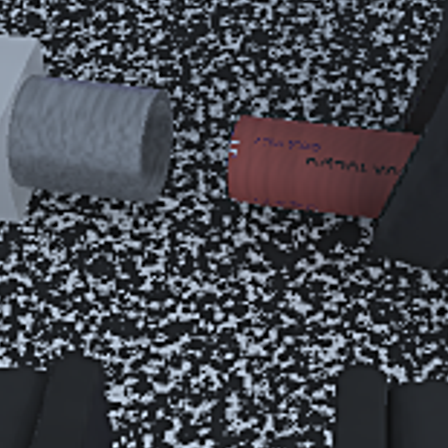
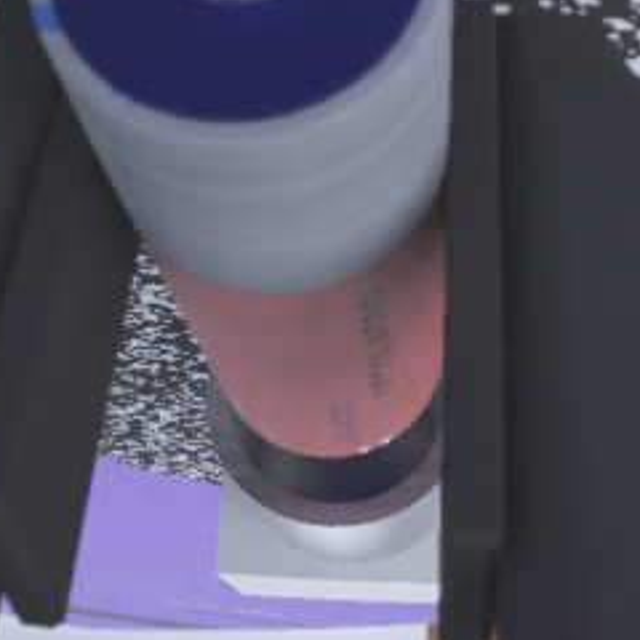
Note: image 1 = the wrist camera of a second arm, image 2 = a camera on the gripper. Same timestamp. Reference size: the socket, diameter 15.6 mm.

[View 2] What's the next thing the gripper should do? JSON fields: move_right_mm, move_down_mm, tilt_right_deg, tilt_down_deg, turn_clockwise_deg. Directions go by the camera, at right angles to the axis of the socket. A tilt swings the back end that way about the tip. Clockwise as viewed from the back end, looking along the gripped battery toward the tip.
{"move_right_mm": -0.4, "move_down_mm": 0.1, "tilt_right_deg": 0, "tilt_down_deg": 0, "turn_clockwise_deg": 0}
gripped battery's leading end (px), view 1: [236, 158]
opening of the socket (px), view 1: [156, 146]
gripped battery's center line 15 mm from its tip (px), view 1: [326, 168]
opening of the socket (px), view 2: [336, 400]
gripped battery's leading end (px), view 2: [329, 352]
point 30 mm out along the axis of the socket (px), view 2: [303, 275]
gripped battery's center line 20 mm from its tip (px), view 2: [304, 250]
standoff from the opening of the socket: 14 mm
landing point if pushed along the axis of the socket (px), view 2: [341, 399]
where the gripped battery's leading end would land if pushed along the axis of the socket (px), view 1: [156, 148]
